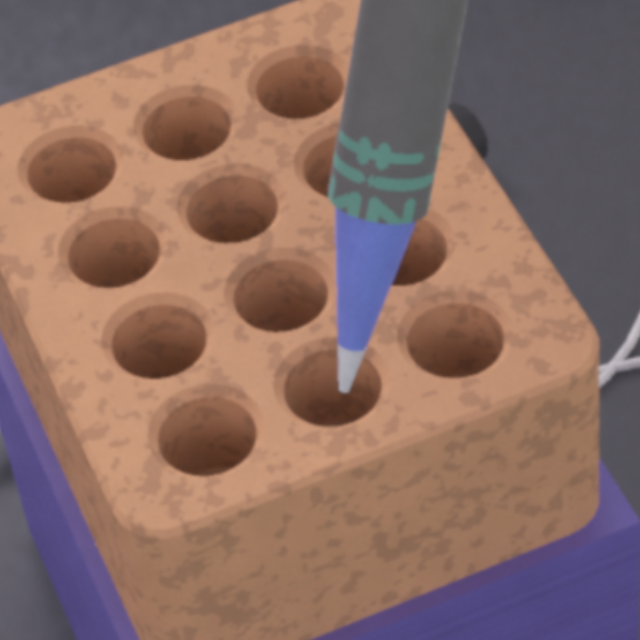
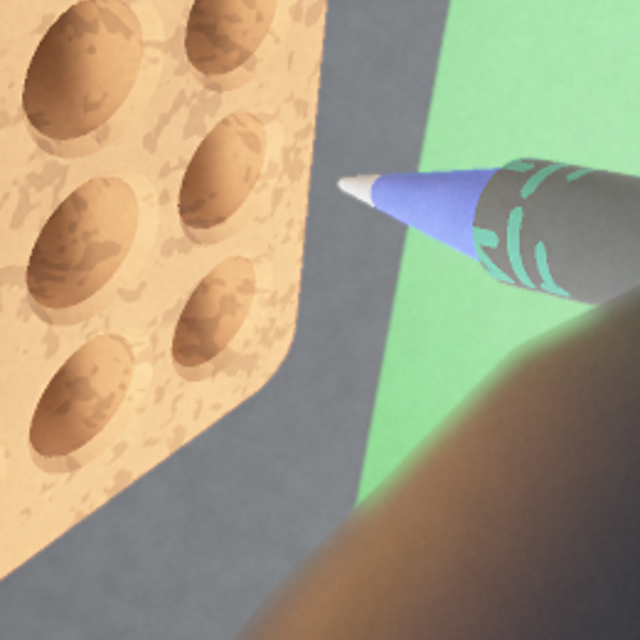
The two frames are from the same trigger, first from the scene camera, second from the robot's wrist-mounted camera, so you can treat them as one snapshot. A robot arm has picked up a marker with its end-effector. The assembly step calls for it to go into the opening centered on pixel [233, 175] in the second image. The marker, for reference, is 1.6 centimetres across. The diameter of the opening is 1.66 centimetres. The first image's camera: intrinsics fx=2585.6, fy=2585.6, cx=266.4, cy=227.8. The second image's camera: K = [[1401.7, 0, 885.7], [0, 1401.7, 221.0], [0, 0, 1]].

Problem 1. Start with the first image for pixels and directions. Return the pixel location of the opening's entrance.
(331, 382)

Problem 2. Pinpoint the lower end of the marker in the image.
(344, 389)

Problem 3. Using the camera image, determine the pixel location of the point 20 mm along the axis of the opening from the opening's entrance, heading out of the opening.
(322, 305)

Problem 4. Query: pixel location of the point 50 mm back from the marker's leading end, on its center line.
(394, 109)

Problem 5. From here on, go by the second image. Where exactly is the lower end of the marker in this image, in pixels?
(343, 183)

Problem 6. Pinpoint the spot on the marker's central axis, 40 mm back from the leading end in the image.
(557, 228)

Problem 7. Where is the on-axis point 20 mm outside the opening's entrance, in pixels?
(366, 234)

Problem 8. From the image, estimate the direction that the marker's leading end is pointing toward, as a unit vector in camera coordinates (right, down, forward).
[-0.84, -0.15, 0.51]

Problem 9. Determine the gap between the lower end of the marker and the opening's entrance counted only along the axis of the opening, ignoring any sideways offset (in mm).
9.7 mm

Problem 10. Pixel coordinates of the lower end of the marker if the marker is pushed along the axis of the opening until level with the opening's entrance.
(282, 156)

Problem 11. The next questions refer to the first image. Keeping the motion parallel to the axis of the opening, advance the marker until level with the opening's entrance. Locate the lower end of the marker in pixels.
(348, 426)

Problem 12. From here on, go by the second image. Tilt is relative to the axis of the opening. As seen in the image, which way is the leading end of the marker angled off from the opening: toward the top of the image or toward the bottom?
bottom

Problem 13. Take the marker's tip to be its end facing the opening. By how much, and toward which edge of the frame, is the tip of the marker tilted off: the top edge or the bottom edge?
7° toward the bottom edge

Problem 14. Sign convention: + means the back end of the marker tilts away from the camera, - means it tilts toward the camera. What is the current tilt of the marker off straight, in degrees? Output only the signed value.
-25

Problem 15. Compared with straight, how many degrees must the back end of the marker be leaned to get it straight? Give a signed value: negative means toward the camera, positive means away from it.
+25°

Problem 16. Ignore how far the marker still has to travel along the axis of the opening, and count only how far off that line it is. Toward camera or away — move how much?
8.5 mm toward the camera.

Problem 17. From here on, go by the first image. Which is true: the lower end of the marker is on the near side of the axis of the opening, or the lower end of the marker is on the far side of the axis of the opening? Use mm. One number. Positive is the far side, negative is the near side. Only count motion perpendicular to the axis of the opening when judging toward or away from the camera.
-9.6

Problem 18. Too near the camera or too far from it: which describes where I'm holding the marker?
Too near the camera.
